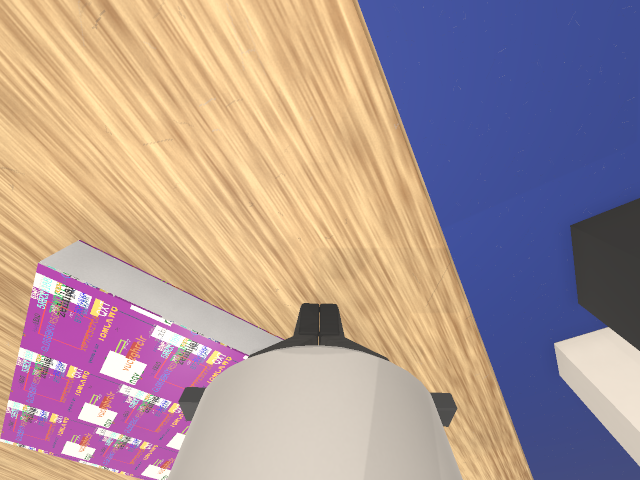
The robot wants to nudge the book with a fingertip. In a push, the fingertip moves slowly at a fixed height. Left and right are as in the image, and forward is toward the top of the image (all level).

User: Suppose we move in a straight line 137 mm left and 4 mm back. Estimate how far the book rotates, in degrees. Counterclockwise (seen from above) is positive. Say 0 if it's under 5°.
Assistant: 25
